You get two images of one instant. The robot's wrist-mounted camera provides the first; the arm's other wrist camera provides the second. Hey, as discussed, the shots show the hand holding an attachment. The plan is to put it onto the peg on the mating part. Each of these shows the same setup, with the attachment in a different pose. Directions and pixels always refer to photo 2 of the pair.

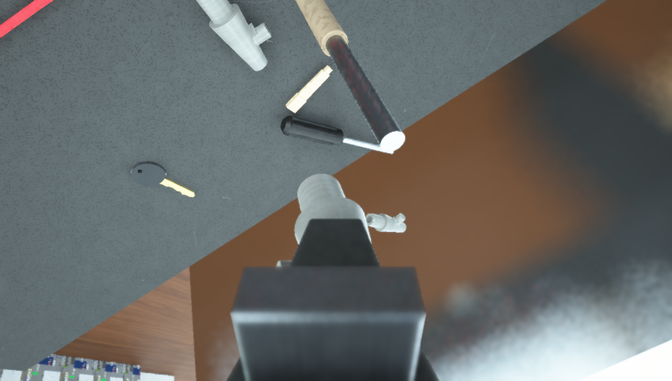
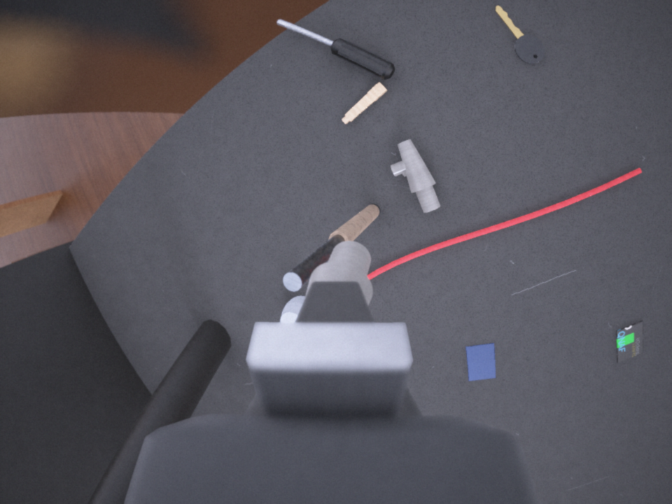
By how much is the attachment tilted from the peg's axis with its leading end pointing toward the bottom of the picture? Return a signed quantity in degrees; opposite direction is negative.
-15
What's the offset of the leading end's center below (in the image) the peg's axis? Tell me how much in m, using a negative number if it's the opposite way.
-0.0148
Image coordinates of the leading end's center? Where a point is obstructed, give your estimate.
(351,257)
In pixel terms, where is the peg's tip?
(292,282)
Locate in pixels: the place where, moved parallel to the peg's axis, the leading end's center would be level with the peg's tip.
(352,255)

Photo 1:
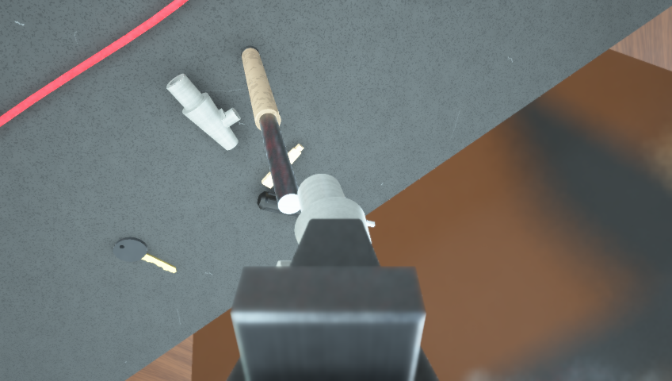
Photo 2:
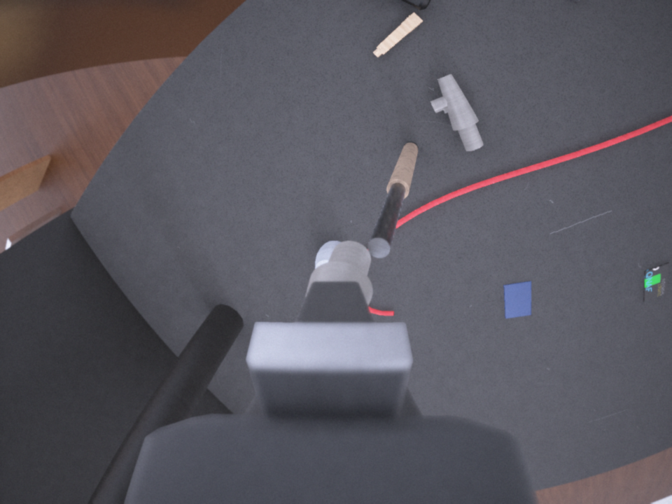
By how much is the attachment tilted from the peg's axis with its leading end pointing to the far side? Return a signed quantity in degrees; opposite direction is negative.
-2
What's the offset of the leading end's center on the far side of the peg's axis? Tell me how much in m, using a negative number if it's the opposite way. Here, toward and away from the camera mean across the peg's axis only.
0.0075
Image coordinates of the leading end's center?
(351,257)
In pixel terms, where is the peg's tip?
(378,248)
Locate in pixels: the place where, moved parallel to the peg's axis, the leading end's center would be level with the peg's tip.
(352,255)

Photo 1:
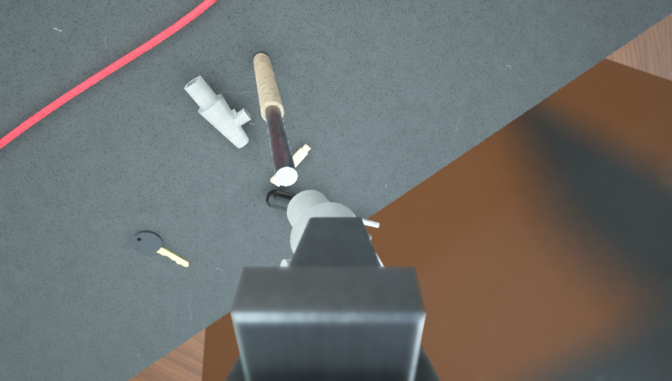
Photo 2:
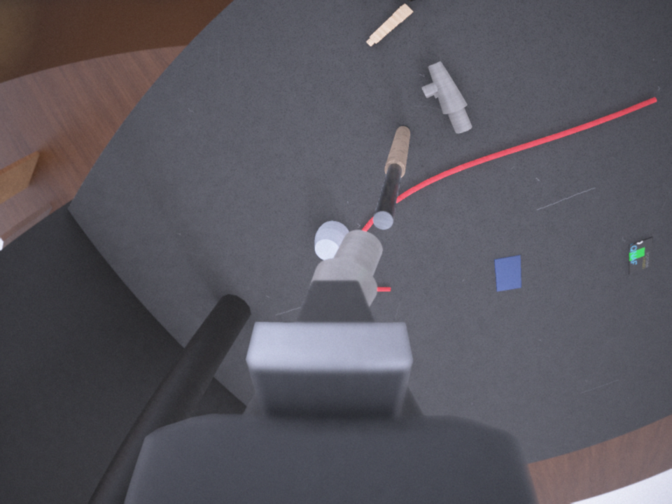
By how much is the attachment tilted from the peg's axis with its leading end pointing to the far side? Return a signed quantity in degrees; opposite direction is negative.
-12
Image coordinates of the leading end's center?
(362,245)
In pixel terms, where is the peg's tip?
(382,220)
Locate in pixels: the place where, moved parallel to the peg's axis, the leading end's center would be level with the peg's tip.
(371,218)

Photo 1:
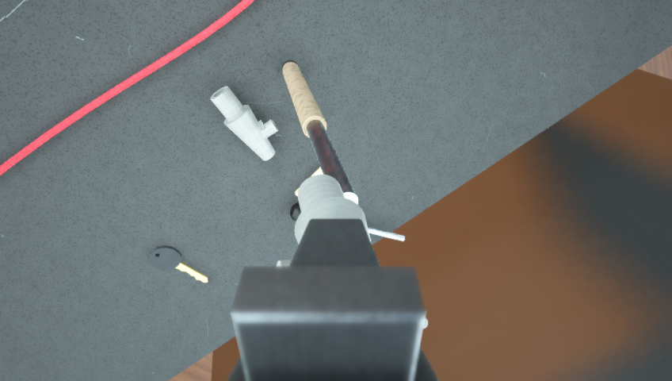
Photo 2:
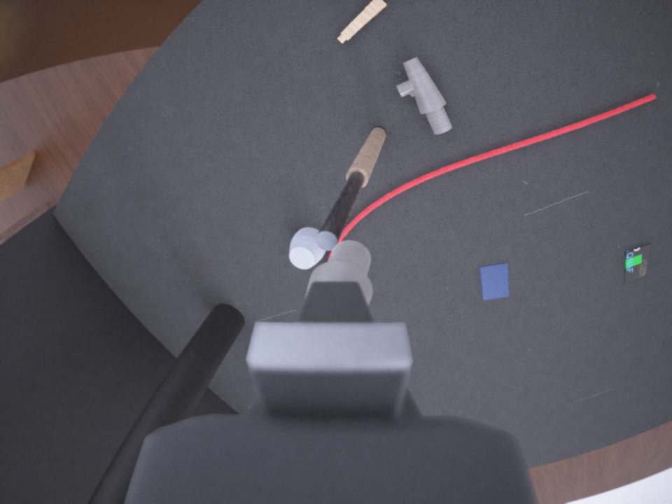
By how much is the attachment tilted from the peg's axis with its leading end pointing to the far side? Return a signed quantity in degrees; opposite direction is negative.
0
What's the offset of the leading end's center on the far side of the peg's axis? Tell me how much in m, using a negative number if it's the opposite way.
0.0023
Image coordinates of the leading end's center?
(351,256)
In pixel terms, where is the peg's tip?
(326,241)
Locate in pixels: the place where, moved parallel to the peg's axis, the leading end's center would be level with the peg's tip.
(351,256)
